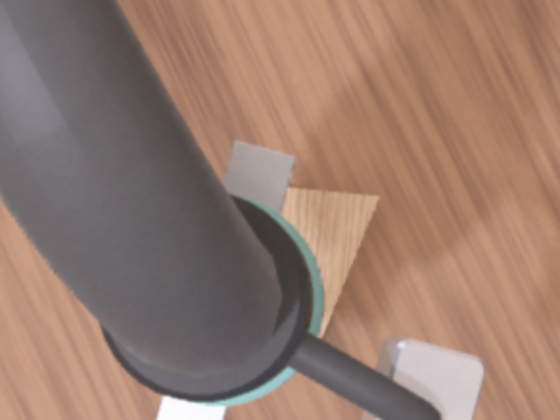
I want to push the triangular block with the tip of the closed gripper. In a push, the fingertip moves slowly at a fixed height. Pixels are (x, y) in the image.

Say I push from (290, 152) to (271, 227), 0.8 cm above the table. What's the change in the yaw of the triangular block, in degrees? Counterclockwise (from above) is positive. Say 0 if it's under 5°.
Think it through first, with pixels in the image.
In the image, it goes mostly down.
The center of mass is at (322, 249).
The push's line passes left of the center of mass.
Pushing down, left of the center of mass, turns it counterclockwise.
Answer: 27
